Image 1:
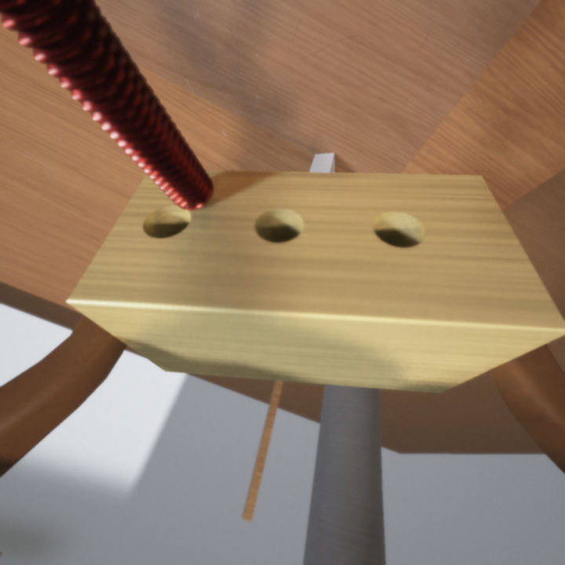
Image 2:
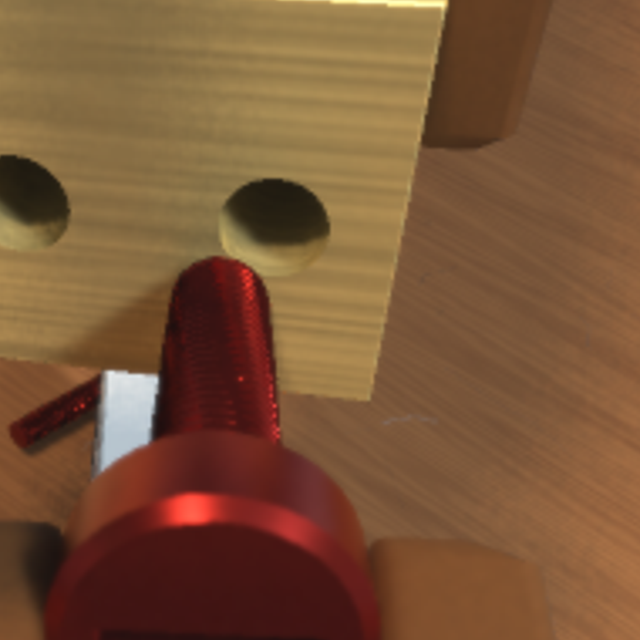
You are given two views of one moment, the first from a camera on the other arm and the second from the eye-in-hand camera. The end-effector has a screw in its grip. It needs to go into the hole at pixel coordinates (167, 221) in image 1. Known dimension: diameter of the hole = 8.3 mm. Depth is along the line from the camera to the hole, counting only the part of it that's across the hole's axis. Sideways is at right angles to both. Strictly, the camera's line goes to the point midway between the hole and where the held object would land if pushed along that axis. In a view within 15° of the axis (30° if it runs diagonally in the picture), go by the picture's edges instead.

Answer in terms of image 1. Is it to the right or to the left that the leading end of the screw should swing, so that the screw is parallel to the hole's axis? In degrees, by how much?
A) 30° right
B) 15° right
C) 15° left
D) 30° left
C
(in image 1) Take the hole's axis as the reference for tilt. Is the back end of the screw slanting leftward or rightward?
It slants leftward.
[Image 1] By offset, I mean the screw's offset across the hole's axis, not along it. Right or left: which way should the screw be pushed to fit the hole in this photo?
It should be pushed to the left.
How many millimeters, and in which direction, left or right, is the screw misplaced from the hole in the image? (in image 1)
6.3 mm, right
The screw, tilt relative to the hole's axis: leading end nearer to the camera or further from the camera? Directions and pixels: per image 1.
further
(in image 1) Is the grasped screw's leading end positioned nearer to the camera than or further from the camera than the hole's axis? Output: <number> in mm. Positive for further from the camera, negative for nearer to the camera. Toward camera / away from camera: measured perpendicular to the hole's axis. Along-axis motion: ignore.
3.5
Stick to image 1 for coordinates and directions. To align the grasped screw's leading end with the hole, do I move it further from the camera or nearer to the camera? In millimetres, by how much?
nearer, 3.5 mm
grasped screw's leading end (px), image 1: (194,192)
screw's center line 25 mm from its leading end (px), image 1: (63,28)
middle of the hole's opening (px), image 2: (273,229)
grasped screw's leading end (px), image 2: (219,304)
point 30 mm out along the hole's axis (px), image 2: (208,521)
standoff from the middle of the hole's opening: 1.2 mm
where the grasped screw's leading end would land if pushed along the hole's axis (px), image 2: (221,294)
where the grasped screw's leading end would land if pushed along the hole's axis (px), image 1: (196,198)
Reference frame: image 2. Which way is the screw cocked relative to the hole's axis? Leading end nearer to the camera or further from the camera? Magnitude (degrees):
further, 18°
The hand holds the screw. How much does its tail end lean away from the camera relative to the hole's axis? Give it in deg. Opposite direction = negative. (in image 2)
-18
